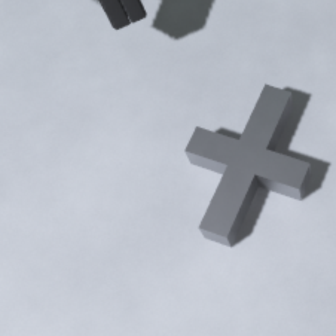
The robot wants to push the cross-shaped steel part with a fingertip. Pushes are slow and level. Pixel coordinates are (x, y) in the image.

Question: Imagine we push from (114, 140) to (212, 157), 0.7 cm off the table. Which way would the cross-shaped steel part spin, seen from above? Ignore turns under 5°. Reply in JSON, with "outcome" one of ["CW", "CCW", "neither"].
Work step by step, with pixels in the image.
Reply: In the image, it goes mostly right.
The center of mass is at (248, 163).
The push's line passes through the center of mass.
Pushing right, through the center of mass, slides it with almost no turn.
Answer: {"outcome": "neither"}
